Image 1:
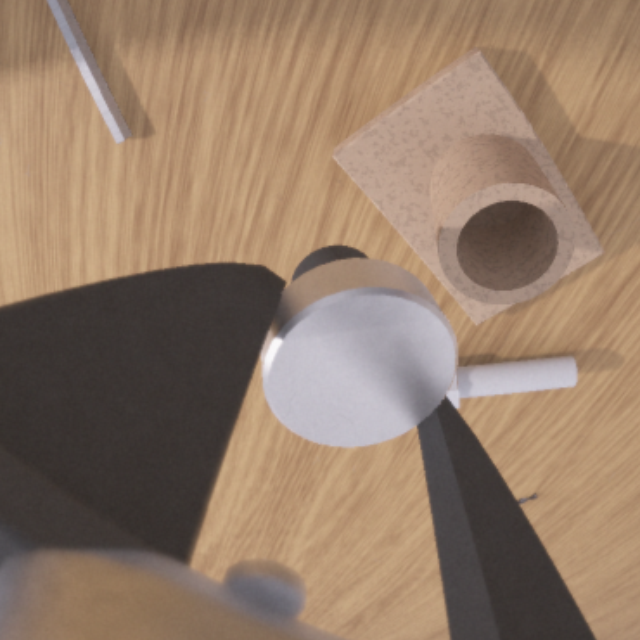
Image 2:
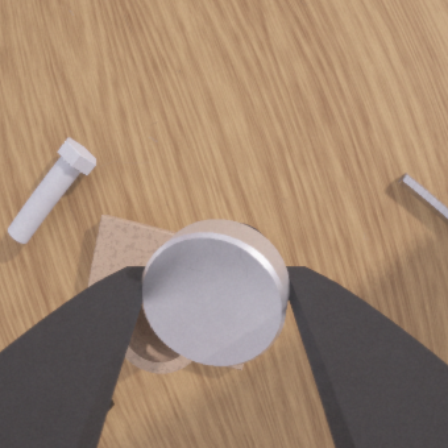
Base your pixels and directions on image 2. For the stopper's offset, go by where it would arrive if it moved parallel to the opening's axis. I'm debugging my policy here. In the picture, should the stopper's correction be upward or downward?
Downward
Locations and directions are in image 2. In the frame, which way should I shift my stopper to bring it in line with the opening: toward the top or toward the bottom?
bottom
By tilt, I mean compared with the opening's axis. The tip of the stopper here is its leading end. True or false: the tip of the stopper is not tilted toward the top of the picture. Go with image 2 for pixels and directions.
False
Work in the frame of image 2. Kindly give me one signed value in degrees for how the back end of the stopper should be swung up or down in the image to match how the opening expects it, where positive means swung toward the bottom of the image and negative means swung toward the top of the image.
-14°
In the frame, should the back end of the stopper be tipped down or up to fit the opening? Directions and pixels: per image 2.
up
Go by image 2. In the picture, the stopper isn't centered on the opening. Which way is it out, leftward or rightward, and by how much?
Rightward, 32 mm
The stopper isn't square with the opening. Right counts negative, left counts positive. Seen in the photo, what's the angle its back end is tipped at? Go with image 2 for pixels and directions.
7°
